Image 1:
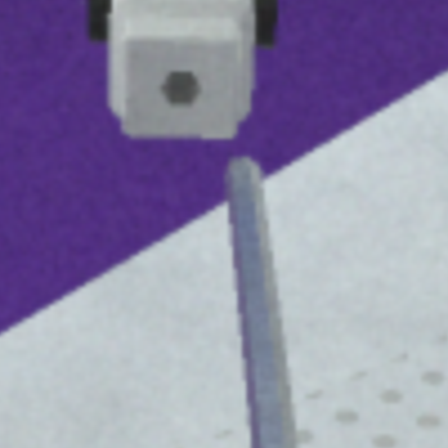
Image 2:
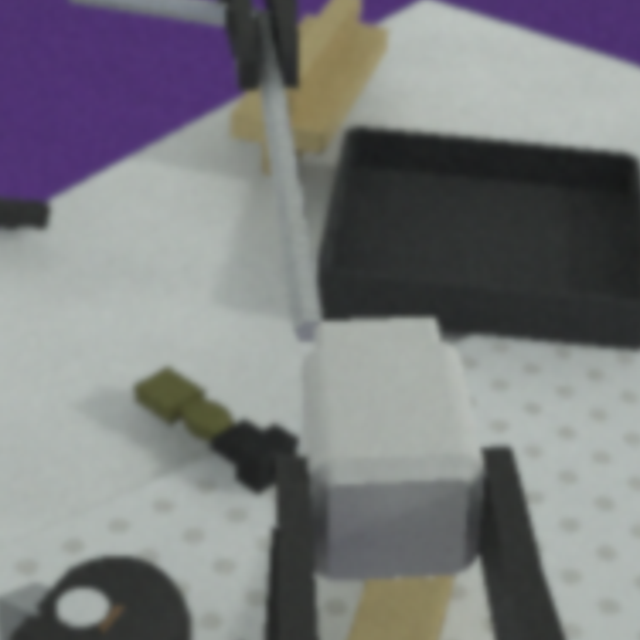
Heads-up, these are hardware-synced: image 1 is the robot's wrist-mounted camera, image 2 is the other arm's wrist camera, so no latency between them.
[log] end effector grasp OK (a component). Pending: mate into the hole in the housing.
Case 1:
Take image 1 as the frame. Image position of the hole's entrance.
[181, 89]

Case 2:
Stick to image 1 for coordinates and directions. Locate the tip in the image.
[242, 171]

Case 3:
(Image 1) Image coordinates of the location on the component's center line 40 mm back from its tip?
[270, 413]

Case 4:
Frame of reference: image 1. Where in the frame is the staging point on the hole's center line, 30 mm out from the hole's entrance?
[177, 239]

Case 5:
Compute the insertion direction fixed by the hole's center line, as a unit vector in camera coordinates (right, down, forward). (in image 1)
[0.08, -0.48, 0.87]

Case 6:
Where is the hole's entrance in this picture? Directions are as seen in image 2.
[375, 364]

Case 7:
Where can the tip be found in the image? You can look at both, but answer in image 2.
[308, 331]

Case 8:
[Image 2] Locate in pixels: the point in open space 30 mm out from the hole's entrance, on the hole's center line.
[352, 210]

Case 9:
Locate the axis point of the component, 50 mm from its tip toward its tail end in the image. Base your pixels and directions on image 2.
[276, 118]

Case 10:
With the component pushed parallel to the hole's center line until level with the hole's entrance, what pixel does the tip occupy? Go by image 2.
[313, 393]

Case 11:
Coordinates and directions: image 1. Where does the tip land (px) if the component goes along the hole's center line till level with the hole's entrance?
[240, 120]

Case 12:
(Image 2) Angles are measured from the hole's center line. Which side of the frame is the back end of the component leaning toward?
Left

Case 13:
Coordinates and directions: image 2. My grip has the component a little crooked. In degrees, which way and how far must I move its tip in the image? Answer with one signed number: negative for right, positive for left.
2°

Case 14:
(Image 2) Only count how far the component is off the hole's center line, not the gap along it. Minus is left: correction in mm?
6.2 mm

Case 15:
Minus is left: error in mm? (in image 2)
-6.2 mm

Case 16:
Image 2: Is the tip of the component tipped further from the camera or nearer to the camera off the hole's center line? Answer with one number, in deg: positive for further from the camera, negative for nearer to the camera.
0

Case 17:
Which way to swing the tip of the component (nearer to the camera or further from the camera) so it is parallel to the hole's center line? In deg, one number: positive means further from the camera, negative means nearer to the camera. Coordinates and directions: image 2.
0

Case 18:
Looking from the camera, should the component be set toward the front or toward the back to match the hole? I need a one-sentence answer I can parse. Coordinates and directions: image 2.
It should be set toward the front.

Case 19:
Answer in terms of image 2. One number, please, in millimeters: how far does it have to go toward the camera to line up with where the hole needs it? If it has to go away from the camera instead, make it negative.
+2.8 mm

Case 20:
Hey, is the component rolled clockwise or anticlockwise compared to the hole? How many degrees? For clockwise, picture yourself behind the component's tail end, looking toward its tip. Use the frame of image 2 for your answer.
Hard to tell from this view: somewhere between 4 degrees anticlockwise and 32 degrees anticlockwise. I'd look again from closer, or from another side.

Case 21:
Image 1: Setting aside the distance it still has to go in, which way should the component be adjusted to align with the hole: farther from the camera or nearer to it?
Nearer

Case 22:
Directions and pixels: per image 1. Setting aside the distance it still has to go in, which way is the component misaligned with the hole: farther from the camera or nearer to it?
Farther
